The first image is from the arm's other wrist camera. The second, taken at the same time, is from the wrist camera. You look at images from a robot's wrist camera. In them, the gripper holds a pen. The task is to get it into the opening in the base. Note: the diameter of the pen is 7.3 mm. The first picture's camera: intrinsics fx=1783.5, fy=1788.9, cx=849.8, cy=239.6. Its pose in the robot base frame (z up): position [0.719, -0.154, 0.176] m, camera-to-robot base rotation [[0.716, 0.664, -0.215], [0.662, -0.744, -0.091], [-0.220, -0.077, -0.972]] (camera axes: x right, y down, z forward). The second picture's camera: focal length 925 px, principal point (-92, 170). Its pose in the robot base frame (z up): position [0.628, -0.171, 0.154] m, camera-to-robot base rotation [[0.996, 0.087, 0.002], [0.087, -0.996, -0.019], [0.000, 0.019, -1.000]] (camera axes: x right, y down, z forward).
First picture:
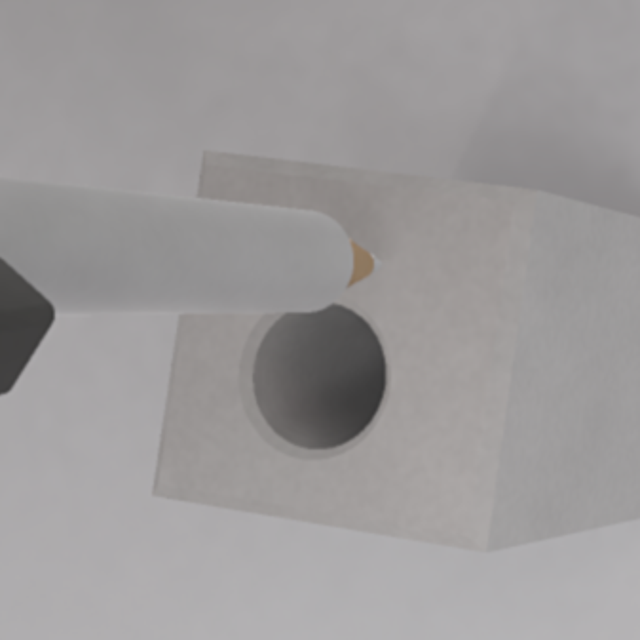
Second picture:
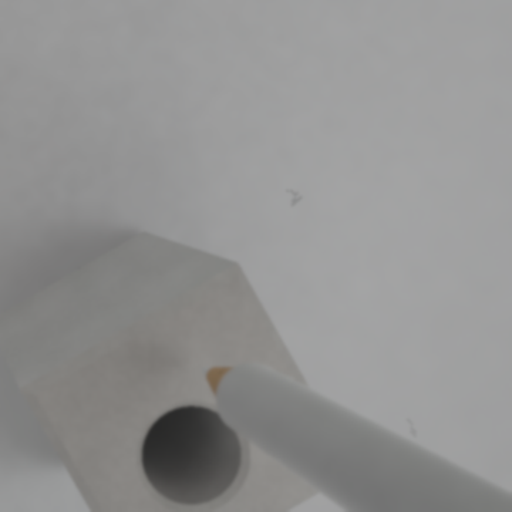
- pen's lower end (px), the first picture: (377, 265)
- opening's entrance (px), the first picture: (314, 375)
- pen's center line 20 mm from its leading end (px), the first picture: (249, 258)
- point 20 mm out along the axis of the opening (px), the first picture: (166, 374)
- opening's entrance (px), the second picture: (193, 457)
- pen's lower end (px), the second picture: (205, 370)
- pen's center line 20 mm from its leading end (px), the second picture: (288, 421)
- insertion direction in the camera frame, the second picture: [0.00, -0.02, 1.00]
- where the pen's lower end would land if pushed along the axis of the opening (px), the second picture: (196, 363)
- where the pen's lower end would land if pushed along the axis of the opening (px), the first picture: (397, 267)

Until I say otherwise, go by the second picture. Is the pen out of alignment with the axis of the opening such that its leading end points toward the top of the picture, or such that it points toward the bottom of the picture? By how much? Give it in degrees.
0°

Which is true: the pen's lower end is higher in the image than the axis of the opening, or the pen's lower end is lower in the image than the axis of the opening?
higher

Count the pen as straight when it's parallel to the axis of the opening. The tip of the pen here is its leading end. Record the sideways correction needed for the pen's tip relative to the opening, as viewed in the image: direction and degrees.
Right, 4°

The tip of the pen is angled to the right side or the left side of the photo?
It is angled to the left side.

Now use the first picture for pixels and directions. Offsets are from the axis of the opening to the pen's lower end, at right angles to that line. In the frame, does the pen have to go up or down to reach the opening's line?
It has to go down in the frame.

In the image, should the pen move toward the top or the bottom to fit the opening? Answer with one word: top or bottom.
bottom

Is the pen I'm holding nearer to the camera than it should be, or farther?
It's nearer than it should be.
